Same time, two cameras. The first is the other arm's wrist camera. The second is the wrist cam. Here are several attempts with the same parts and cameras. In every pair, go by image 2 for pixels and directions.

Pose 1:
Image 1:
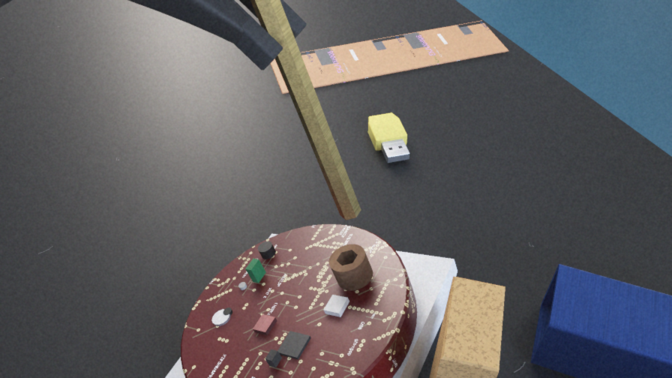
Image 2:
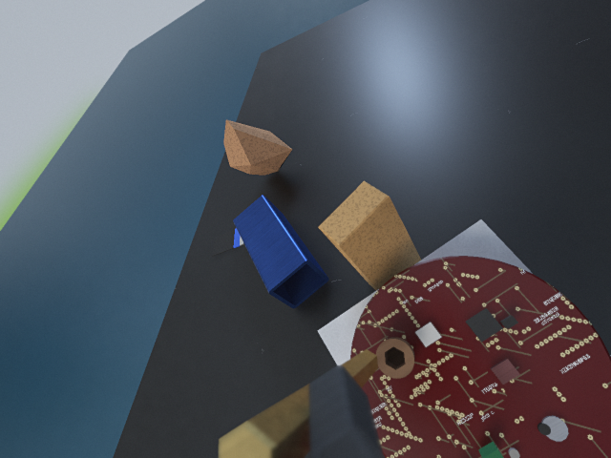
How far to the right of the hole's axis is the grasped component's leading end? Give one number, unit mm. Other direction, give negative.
-7.5

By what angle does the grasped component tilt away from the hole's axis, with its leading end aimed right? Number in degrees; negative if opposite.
0.0

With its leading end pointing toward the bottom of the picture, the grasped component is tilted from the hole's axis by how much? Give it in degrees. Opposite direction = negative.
0.0

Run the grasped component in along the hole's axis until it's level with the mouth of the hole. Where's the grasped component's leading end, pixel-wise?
(374, 355)

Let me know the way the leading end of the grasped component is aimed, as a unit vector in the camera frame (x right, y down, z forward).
[0.32, 0.25, 0.91]

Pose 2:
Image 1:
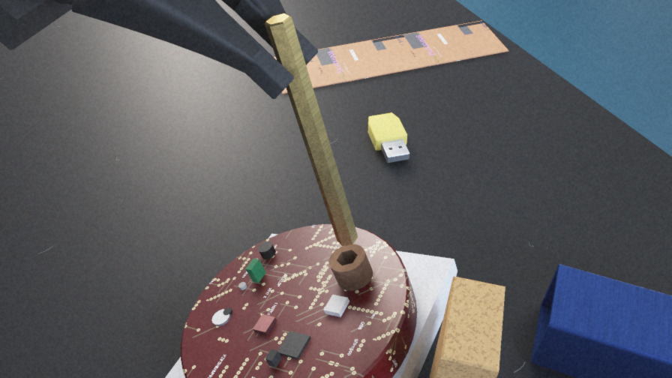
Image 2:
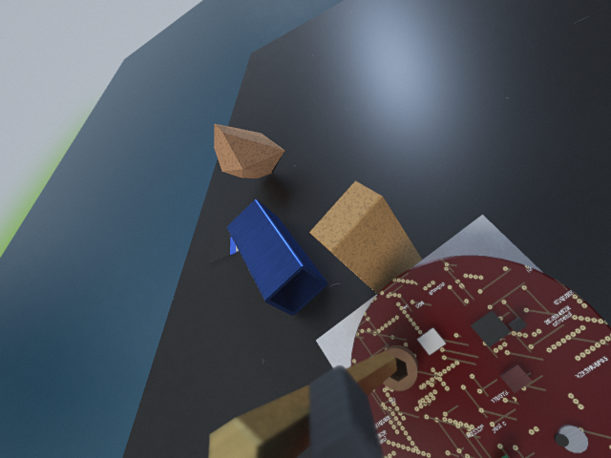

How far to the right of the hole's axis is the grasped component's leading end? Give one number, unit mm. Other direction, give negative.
-2.2

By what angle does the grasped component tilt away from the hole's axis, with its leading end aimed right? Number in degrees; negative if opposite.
+3.7

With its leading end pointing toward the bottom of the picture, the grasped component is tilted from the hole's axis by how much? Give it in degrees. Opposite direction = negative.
+1.5

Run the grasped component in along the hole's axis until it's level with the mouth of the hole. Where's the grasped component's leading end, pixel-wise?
(389, 359)

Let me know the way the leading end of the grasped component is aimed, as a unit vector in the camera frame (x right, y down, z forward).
[0.41, 0.25, 0.88]

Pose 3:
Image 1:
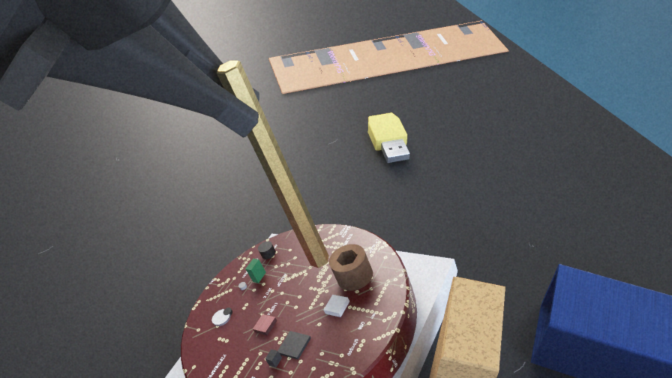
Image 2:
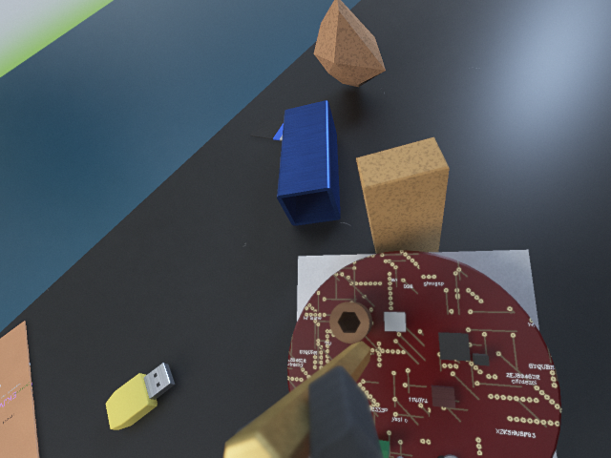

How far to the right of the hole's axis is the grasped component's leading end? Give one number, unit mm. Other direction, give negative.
+3.7

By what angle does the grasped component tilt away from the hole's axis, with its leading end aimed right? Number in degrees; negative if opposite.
0.0

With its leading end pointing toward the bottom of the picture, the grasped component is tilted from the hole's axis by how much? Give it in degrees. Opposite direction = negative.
0.0

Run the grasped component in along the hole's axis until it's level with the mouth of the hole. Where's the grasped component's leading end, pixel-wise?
(360, 352)

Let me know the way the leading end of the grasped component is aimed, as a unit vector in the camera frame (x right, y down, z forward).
[0.29, 0.21, 0.93]
